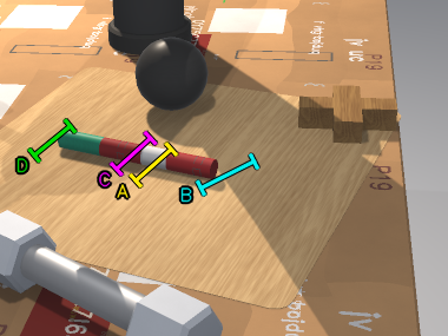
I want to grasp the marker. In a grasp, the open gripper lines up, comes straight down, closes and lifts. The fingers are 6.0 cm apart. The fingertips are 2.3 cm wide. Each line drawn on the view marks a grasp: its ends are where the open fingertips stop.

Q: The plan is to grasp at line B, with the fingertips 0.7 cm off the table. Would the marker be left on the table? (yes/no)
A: yes
